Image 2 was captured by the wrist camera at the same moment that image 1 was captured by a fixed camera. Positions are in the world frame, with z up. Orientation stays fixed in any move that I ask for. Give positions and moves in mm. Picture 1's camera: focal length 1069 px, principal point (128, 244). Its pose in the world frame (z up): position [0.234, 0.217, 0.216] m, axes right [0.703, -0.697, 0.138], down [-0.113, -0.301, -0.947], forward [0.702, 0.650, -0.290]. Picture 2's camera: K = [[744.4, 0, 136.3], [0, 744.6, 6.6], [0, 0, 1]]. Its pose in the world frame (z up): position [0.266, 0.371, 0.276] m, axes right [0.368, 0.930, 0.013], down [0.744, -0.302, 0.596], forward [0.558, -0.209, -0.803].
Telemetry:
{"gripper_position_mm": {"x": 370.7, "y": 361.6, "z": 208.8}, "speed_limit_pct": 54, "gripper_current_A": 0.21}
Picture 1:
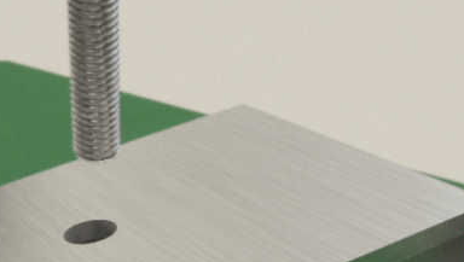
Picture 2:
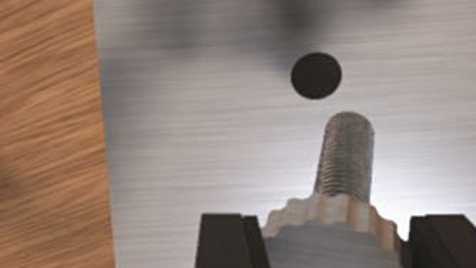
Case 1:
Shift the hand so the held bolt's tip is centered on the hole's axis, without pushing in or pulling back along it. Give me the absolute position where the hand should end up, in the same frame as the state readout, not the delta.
{"x": 364.0, "y": 360.1, "z": 206.7}
